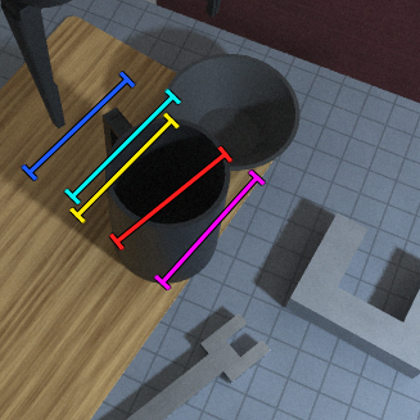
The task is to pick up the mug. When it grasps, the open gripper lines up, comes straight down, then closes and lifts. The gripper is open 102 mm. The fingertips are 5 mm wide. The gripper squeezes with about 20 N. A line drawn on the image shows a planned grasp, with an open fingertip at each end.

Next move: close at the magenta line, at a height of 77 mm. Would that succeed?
No.
